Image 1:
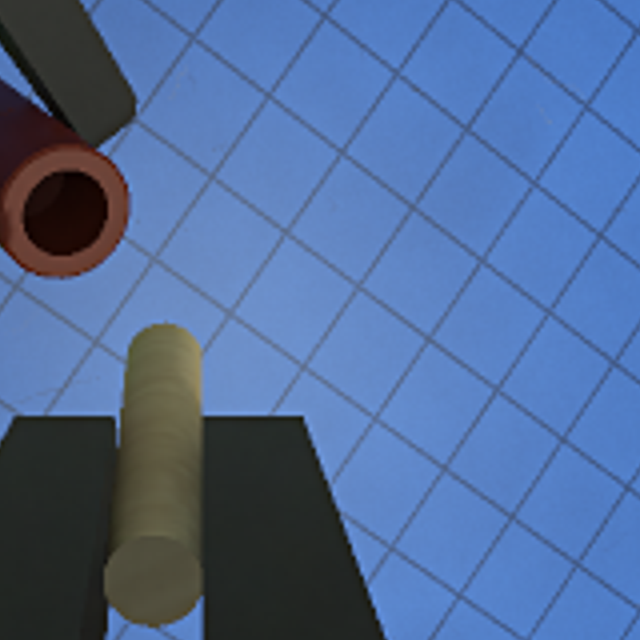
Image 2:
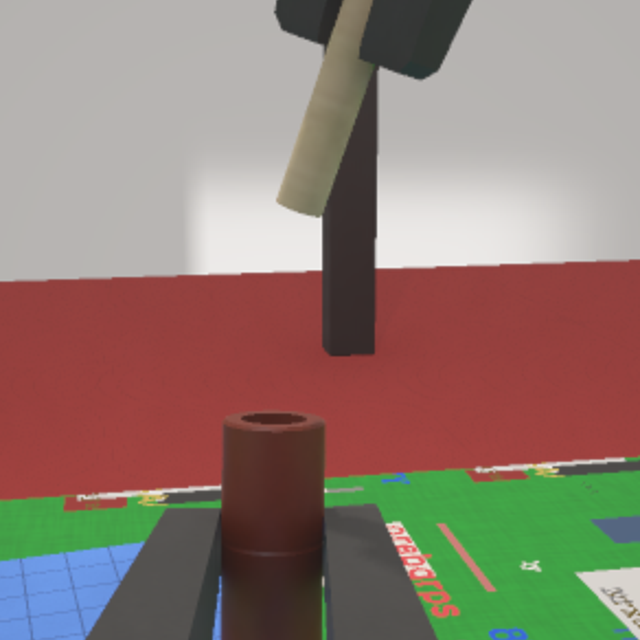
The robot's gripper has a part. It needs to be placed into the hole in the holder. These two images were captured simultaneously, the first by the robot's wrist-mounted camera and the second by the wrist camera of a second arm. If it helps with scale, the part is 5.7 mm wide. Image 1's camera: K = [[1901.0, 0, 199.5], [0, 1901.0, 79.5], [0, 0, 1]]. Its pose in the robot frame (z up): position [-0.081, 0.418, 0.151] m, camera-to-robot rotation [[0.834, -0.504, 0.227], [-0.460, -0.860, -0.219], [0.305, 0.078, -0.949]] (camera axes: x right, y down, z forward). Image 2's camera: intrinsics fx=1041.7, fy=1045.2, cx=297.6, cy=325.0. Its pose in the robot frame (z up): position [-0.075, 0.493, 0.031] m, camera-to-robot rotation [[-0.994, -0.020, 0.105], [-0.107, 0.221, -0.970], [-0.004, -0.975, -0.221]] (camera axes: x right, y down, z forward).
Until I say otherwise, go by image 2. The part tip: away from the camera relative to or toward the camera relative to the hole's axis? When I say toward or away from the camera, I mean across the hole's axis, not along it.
Away

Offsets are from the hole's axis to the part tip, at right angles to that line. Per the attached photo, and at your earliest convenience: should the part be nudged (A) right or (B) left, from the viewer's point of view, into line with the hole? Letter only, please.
B

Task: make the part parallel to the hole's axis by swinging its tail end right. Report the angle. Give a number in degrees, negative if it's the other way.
-18

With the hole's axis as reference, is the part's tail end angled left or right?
Right

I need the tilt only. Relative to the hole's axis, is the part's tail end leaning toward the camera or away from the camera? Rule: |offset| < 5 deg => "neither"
Toward

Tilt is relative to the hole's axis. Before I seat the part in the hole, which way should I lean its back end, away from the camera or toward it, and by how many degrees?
Away from the camera, by 12 degrees.
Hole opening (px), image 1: x=65, y=213
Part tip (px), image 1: x=164, y=359
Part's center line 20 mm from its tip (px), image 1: x=158, y=471
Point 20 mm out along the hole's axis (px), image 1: x=144, y=282
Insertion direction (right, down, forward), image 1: [-0.36, -0.20, 0.91]
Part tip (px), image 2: x=298, y=208
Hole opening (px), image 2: x=274, y=418
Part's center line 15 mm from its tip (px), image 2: x=341, y=84
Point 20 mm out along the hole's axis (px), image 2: x=276, y=245
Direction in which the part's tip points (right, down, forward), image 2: [-0.32, 0.91, 0.27]
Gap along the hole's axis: 24.3 mm
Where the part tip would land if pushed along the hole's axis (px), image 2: x=295, y=413
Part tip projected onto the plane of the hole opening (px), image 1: x=66, y=265
